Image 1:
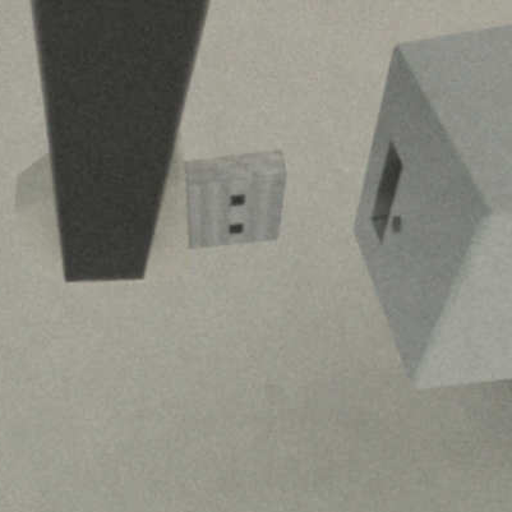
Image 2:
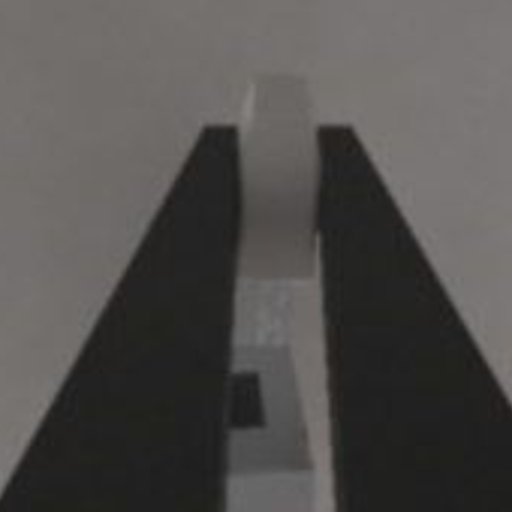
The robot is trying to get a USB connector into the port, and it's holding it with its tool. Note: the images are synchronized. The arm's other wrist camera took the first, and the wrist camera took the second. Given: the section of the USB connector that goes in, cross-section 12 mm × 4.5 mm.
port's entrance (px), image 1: [385, 194]
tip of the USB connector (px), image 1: [280, 196]
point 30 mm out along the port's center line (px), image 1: [139, 231]
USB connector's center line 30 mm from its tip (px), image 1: [52, 222]
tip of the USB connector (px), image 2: [271, 322]
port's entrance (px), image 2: [245, 399]
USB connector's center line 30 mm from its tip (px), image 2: [280, 118]
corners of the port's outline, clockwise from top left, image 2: [225, 373], [258, 371], [266, 427], [230, 429]
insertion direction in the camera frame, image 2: [0.01, 0.89, 0.45]
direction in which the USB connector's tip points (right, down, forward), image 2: [-0.04, 0.90, 0.44]
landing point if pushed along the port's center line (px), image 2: [272, 391]
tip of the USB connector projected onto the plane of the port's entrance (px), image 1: [374, 182]

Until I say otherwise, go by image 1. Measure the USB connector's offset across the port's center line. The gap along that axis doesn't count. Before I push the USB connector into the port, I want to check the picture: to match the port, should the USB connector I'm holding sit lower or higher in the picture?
lower

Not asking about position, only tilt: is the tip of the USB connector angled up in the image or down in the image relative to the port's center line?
down

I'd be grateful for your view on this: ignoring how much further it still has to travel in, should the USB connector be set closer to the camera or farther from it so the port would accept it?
closer

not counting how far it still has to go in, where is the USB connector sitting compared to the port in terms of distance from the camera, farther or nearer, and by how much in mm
farther, 3.9 mm

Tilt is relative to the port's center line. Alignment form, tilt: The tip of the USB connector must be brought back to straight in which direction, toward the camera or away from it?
The tip must be brought back 2.2° away from the camera.

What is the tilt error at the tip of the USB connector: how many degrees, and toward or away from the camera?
2.2° toward the camera

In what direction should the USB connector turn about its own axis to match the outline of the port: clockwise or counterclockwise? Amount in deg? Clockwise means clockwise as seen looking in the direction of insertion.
counterclockwise, 5.6°
